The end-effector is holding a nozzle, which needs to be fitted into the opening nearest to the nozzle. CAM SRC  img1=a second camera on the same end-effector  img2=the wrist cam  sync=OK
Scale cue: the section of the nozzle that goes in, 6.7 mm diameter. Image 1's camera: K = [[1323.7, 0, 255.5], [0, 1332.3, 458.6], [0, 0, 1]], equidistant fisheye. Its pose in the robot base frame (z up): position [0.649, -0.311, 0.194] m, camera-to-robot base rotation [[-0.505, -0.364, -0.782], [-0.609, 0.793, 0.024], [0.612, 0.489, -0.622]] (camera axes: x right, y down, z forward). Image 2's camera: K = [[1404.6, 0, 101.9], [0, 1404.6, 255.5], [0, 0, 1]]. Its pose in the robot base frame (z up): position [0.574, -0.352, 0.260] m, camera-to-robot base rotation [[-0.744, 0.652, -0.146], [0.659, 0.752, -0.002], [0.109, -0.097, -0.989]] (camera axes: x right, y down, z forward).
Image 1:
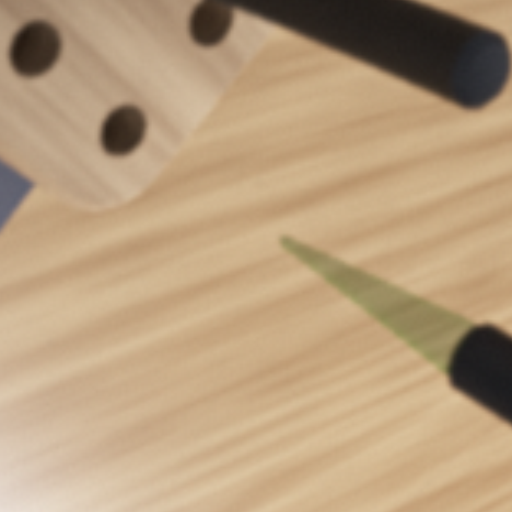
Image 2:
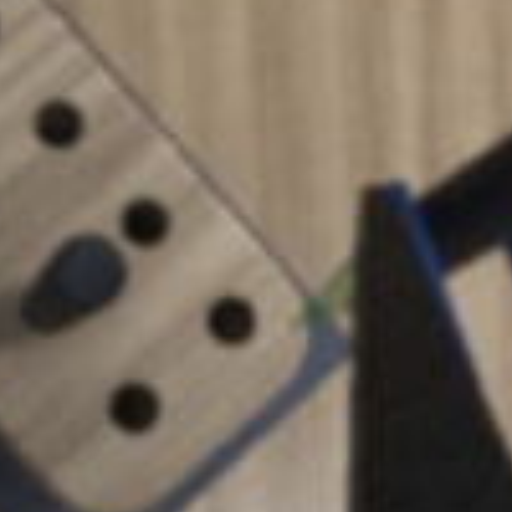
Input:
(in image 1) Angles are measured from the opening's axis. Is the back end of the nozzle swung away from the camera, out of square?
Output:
Yes
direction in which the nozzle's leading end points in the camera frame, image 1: [-0.74, -0.52, 0.43]
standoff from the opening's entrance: 0.0386 m
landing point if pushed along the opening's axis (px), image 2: (231, 337)
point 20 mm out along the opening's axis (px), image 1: (207, 179)
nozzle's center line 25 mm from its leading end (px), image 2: (378, 271)
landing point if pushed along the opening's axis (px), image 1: (108, 135)
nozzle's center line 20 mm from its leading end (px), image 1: (415, 320)
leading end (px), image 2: (293, 324)
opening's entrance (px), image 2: (231, 320)
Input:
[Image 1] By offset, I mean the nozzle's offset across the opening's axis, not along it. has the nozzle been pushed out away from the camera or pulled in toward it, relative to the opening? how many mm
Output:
pulled in toward the camera, 1.9 mm
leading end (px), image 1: (282, 239)
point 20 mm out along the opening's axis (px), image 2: (260, 313)
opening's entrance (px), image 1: (123, 130)
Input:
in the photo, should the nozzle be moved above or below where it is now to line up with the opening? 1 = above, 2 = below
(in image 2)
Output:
1
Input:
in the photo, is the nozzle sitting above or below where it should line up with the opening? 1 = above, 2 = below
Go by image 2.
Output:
2
